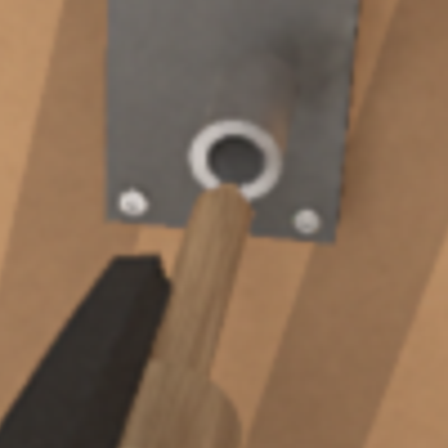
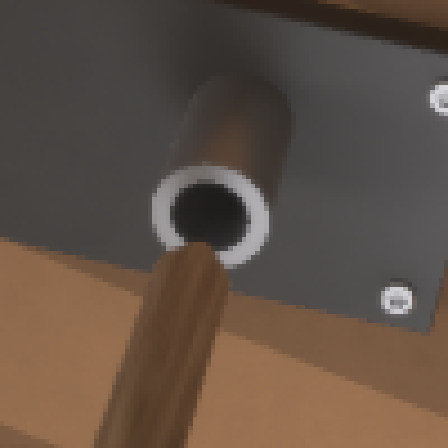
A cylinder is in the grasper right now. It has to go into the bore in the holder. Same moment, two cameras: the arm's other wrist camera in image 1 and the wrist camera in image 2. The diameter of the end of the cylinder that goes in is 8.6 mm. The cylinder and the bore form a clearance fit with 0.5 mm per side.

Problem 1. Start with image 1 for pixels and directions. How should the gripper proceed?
It's lined up and straight, so slide it straight in.
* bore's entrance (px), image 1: (236, 161)
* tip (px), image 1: (228, 193)
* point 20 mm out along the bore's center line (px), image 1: (213, 232)
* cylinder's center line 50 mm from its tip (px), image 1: (158, 420)
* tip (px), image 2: (199, 255)
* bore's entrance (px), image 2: (210, 217)
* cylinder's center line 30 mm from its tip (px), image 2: (150, 411)
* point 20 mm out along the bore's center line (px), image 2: (181, 309)
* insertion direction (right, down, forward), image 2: [0.00, -0.42, 0.91]
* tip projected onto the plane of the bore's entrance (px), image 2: (211, 214)
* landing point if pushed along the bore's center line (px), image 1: (238, 162)
